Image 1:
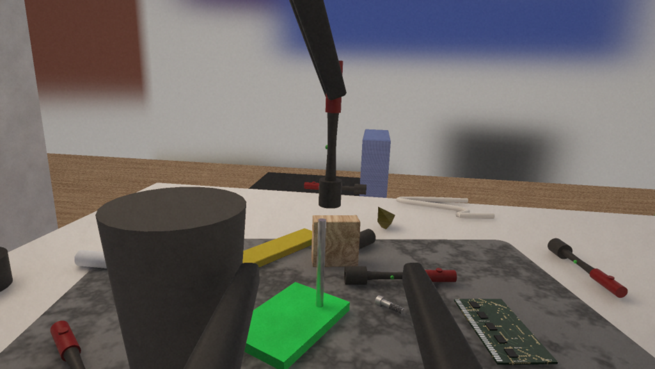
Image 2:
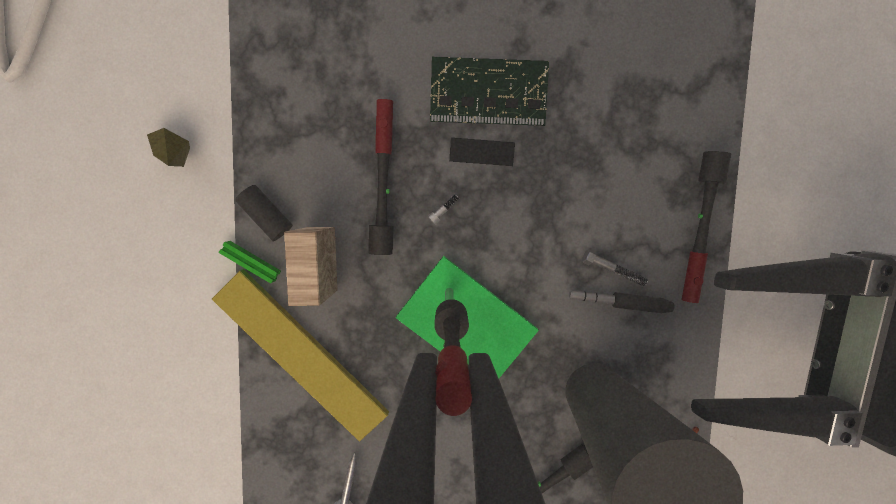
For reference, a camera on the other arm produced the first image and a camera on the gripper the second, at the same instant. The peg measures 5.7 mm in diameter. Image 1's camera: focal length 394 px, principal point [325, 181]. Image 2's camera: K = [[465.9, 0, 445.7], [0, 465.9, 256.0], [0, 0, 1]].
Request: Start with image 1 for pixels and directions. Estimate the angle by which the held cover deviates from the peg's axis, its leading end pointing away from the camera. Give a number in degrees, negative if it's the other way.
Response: -0.1

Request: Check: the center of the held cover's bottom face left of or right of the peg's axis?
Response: Right

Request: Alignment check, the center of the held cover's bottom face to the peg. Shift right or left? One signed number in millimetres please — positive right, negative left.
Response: -4.8
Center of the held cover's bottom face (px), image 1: [329, 205]
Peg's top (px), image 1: [322, 219]
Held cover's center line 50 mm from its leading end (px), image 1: [332, 133]
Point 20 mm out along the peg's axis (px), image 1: [323, 192]
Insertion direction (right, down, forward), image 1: [-0.03, 0.97, 0.25]
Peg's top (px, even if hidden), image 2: [450, 318]
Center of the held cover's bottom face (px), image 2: [451, 314]
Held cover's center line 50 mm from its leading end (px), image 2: [452, 347]
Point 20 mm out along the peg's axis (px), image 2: [450, 329]
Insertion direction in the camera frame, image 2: [0.00, -0.12, 0.99]
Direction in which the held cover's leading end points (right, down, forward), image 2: [0.00, -0.12, 0.99]
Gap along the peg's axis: 10.9 mm
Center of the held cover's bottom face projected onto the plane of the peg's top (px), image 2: [451, 309]
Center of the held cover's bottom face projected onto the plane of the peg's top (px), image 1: [329, 220]
